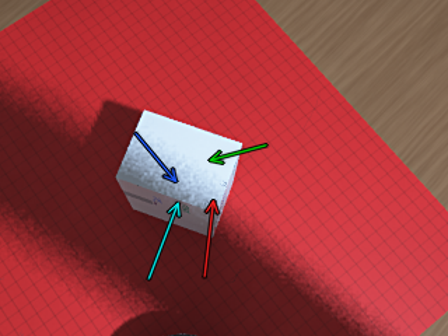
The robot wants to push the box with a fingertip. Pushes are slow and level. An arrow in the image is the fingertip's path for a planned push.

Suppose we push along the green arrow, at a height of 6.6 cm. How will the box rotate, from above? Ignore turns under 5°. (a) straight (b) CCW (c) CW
a
